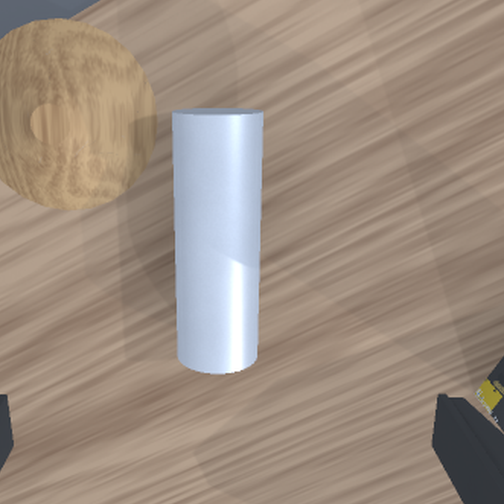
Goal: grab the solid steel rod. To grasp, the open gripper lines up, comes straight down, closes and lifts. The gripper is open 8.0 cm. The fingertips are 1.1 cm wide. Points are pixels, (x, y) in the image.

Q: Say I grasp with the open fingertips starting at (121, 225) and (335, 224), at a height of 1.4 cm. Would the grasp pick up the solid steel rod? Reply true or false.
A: true
